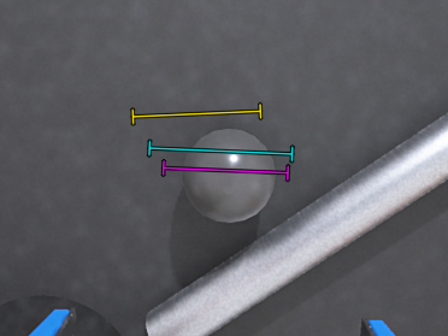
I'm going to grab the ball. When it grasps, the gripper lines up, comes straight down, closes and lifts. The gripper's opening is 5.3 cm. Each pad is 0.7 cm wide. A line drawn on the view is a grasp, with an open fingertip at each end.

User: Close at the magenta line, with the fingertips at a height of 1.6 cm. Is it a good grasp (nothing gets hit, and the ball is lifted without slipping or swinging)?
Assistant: Yes.
